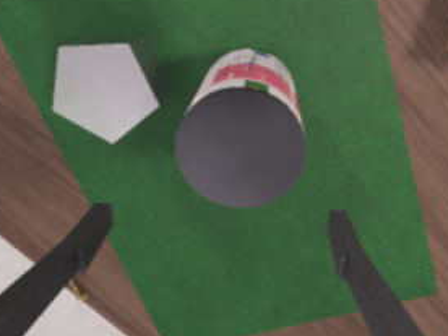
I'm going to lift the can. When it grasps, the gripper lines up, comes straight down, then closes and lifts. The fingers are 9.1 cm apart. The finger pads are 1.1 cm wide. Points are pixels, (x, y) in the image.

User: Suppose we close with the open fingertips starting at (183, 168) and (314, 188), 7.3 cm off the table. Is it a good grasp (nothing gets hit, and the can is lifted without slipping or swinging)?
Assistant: No
